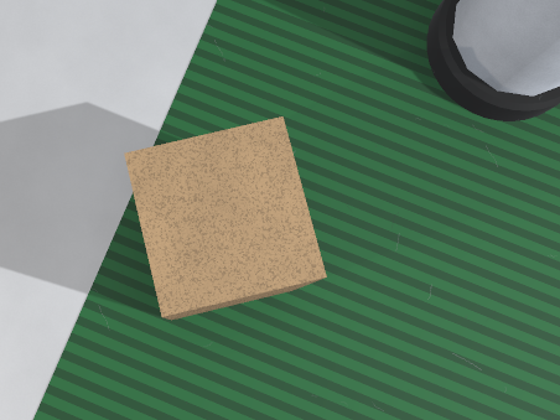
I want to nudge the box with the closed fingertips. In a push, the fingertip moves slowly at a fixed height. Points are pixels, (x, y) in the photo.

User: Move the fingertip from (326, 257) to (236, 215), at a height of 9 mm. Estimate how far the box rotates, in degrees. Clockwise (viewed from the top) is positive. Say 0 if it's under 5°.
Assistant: -16
